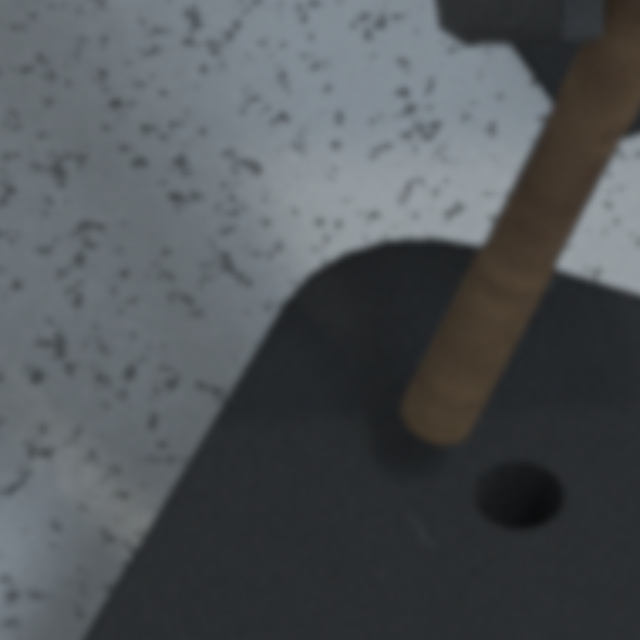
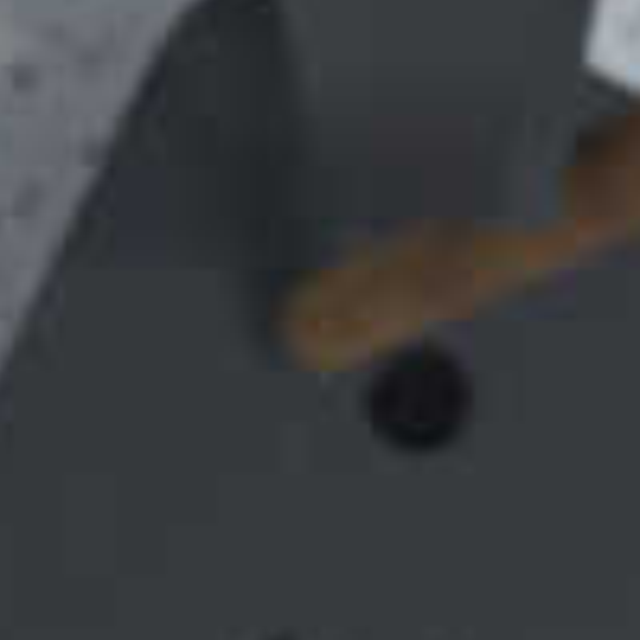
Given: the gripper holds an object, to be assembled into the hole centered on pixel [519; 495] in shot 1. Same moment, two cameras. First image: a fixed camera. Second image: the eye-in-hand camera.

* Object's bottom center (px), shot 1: (435, 418)
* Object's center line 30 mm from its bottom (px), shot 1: (608, 80)
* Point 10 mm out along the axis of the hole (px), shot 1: (525, 391)
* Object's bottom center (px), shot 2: (323, 327)
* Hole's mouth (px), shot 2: (419, 399)
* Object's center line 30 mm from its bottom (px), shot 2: (562, 205)
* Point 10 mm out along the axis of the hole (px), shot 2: (431, 371)
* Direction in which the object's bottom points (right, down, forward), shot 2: [-0.31, -0.05, 0.95]
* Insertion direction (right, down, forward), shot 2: [0.00, -0.07, 1.00]
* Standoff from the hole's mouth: 4.3 mm
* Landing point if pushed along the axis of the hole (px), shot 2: (320, 341)
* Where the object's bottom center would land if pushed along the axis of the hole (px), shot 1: (433, 462)

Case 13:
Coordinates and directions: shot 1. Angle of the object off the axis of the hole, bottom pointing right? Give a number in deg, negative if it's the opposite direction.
-18

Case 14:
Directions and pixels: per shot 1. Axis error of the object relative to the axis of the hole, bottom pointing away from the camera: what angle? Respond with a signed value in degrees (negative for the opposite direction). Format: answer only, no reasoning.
-3

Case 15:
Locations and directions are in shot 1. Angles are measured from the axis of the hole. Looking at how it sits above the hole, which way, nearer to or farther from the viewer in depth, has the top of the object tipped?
Away from the viewer

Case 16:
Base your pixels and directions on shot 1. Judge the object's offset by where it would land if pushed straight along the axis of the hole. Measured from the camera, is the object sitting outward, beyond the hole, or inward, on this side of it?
Outward

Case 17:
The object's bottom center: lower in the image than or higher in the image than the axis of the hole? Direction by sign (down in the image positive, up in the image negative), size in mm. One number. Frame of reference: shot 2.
-3.0

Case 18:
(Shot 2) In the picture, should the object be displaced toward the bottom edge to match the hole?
Yes
